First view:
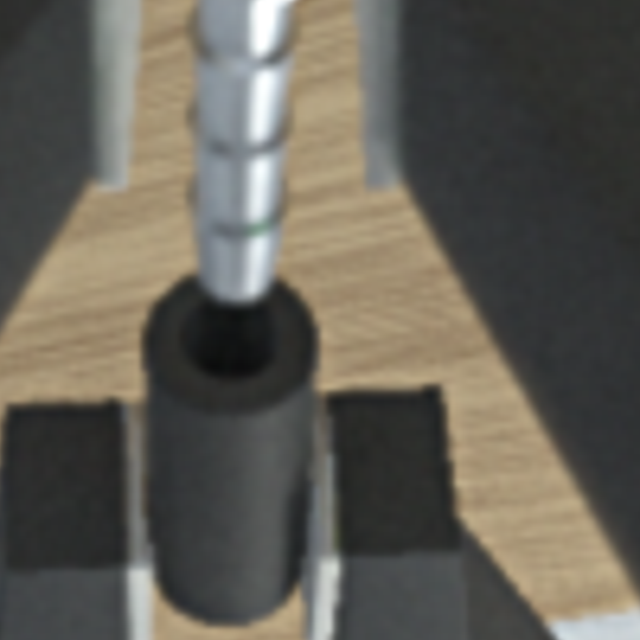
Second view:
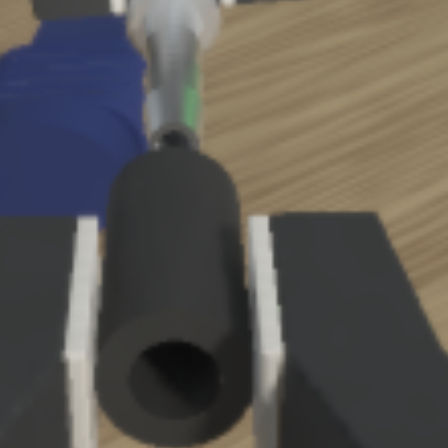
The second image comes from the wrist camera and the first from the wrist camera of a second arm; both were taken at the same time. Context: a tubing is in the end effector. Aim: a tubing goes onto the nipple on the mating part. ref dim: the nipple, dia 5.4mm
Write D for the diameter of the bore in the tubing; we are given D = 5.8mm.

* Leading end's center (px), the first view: (231, 336)
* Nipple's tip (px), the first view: (236, 265)
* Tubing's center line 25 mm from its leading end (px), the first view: (226, 547)
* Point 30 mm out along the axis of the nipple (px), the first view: (228, 520)
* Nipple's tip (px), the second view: (174, 146)
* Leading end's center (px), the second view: (173, 206)
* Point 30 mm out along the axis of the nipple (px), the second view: (175, 336)
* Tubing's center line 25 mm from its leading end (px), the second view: (174, 371)
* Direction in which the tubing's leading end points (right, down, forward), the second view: [-0.01, -0.47, 0.88]
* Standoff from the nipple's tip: 9 mm
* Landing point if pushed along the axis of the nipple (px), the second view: (173, 156)
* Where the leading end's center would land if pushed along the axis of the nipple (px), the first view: (233, 250)

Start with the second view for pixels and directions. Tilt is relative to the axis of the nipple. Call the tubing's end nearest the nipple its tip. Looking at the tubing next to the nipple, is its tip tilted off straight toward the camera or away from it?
Its tip is tilted off away from the camera.

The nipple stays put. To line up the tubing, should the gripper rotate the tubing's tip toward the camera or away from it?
Rotate the tip 2° toward the camera.

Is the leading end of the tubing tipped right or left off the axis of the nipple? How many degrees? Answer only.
0°

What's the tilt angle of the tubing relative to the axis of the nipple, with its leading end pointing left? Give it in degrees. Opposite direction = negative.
0

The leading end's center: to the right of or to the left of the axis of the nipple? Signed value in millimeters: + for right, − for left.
0

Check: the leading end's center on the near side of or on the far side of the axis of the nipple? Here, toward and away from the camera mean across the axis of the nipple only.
Far side

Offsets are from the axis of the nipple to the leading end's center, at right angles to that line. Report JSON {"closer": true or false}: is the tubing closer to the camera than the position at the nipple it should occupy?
{"closer": false}
